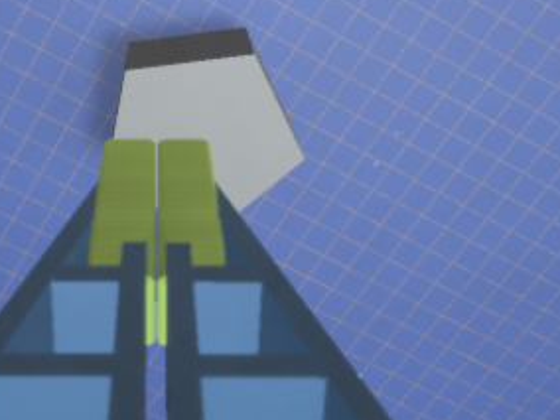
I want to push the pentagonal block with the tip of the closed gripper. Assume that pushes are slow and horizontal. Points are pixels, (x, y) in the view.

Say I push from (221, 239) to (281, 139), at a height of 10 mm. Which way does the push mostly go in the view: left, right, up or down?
up

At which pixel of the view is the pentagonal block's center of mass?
(198, 124)

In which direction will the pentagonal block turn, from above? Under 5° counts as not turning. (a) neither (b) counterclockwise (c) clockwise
b
